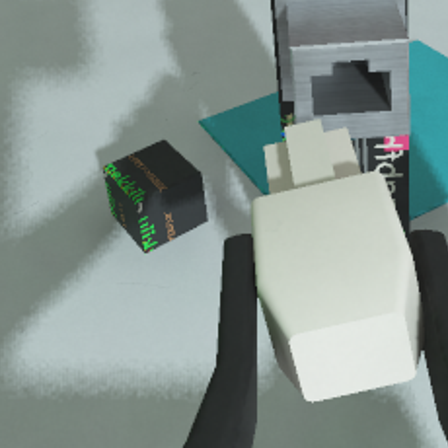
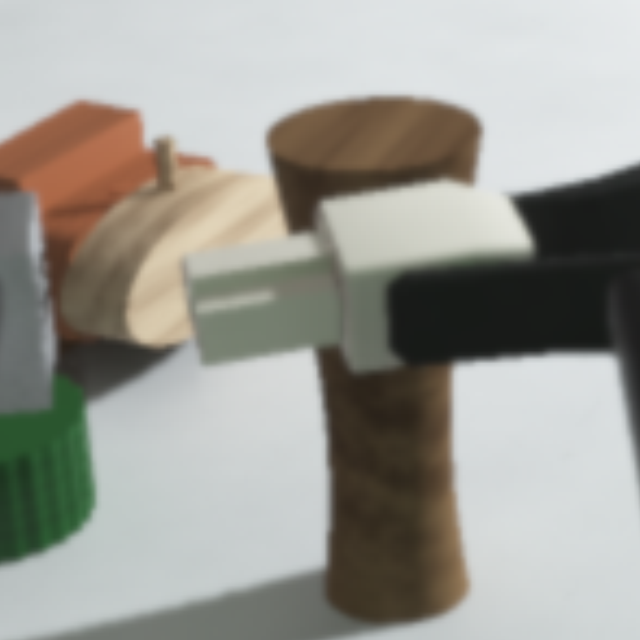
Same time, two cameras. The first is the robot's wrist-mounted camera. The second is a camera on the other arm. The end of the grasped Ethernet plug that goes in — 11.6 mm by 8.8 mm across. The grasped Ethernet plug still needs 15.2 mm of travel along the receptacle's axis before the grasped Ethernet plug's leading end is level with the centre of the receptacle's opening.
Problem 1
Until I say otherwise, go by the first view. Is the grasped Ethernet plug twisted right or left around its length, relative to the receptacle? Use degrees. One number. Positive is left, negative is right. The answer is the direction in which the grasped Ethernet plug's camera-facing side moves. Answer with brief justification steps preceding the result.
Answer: Across its tip, its midline runs from (268, 165) to (350, 146)
Matched to the receptacle, that would run from (268, 160) to (351, 151)
So it's rolled about 8° left
So: 8

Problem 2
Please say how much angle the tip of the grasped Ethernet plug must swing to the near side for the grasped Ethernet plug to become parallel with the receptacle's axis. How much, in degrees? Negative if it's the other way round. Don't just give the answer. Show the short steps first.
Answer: Tip at (309, 155)
30 mm back along its center line: (344, 317)
If it were straight, that would be at (325, 330)
The difference has a component of 10.2 px to the near side
At about 7.18 px/mm, that's 10.2 / 7.18 = 1.4 mm
Its tail end leans asin(1.4 / 30) = 3° that way, so its tip points to the far side
So: 3

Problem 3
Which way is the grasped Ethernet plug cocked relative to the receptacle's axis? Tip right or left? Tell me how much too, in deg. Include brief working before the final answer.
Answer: Tip at (309, 155)
30 mm back along its center line: (344, 317)
If it were straight, that would be at (325, 330)
The difference has a component of 21.0 px right
At about 9.7 px/mm, that's 21.0 / 9.7 = 2.2 mm
Its tail end leans asin(2.2 / 30) = 4° that way, so its tip points left
So: 4° left
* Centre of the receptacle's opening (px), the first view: (351, 93)
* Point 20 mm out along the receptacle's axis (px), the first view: (366, 174)
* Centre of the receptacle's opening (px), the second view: (44, 297)
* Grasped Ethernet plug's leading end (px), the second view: (190, 311)
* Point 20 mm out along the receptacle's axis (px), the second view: (232, 280)
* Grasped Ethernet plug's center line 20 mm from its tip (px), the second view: (379, 279)
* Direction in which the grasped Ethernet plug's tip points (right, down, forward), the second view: [-0.98, 0.17, -0.09]
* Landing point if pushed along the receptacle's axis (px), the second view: (44, 325)
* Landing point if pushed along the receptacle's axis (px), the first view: (304, 96)
